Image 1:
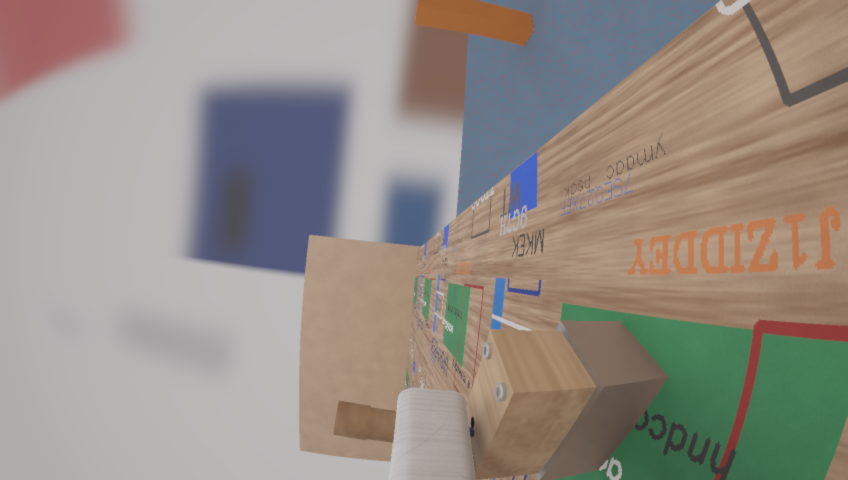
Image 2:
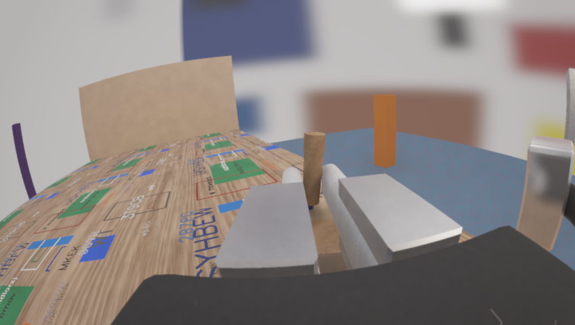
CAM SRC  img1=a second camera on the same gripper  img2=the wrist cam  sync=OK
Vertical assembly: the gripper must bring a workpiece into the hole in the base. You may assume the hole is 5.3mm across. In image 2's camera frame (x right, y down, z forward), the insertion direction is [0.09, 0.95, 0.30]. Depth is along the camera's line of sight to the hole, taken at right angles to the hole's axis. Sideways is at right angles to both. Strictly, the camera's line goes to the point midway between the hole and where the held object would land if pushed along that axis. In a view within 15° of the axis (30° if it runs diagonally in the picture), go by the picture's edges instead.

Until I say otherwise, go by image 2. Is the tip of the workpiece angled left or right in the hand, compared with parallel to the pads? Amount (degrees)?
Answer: 7° left
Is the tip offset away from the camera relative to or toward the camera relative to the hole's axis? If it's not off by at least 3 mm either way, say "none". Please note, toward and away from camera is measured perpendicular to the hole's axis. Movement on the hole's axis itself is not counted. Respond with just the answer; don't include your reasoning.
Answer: Toward
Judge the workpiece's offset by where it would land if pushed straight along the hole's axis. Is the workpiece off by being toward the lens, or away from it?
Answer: Toward the lens, 5 mm.
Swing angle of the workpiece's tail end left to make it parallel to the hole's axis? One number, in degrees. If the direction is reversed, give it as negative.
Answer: +7
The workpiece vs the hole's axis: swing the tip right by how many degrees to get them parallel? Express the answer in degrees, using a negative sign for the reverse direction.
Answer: +7
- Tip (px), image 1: [472, 433]
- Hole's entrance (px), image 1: [472, 422]
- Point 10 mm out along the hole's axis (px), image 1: [447, 422]
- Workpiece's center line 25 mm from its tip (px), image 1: [407, 428]
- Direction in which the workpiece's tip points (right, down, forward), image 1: [0.97, 0.21, 0.15]
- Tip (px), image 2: [309, 208]
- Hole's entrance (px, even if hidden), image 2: [309, 206]
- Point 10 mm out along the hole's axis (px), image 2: [308, 193]
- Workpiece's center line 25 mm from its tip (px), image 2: [312, 174]
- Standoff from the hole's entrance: 1 mm
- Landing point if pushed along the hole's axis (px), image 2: [310, 209]
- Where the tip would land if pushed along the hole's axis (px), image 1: [474, 433]
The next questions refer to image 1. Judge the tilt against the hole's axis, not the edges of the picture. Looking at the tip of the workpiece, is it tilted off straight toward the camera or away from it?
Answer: Away
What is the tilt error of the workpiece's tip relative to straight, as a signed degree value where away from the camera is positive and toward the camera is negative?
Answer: +6°
